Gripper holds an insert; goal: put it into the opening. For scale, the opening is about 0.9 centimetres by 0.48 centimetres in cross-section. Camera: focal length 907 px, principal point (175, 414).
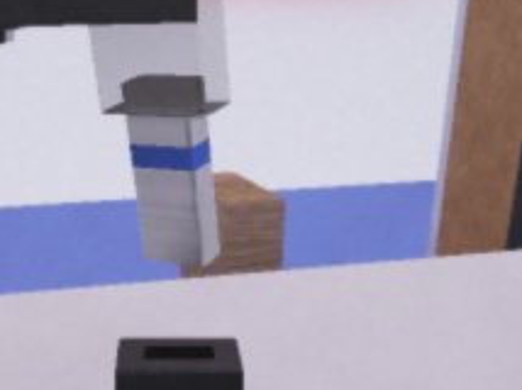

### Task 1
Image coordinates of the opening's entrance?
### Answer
(178, 352)

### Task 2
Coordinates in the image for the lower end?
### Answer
(182, 256)

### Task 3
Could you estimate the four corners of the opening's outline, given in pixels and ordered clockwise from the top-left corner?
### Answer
(143, 346), (212, 345), (214, 359), (143, 360)

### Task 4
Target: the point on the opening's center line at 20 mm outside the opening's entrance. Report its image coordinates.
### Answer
(178, 195)

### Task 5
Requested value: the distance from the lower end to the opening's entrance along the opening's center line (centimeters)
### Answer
1.2

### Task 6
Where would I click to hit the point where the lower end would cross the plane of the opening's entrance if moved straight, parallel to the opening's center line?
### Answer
(181, 350)

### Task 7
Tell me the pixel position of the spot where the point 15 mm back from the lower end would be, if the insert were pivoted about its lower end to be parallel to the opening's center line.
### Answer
(182, 129)

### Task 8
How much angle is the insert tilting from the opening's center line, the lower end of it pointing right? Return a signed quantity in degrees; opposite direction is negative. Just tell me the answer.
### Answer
6

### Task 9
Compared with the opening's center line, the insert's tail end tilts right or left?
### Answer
Left

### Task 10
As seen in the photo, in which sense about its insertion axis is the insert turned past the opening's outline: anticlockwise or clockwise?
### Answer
clockwise

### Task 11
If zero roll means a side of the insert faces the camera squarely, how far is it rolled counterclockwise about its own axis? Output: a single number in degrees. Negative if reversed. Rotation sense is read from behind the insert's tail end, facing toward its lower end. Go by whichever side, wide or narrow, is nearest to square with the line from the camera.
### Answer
-33

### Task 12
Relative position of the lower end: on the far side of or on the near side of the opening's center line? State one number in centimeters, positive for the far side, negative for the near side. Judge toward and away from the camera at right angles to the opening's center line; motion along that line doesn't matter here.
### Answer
0.1

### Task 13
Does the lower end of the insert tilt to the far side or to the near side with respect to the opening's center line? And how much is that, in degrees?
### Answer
7° to the far side
